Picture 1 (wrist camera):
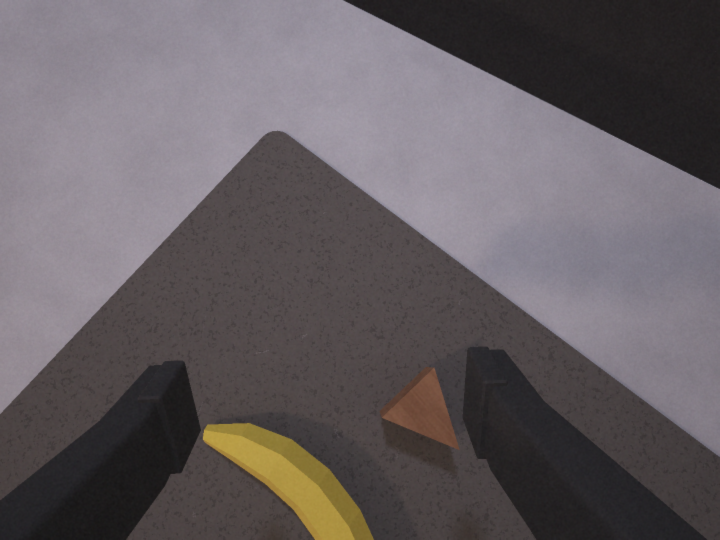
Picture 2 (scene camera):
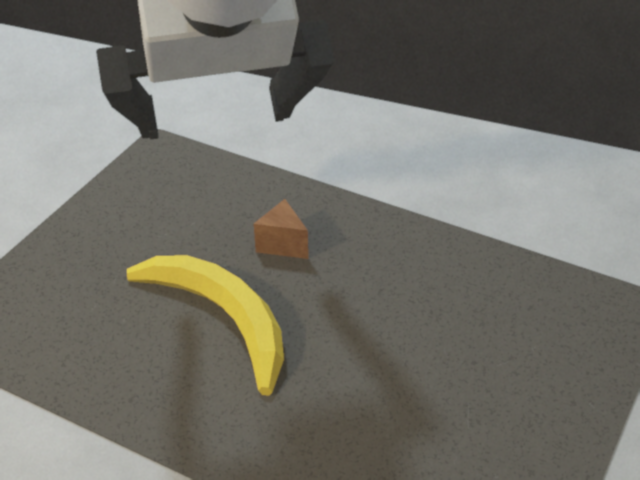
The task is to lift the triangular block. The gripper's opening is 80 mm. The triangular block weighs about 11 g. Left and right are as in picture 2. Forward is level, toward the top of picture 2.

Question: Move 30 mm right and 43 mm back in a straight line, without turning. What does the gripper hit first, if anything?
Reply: Nothing
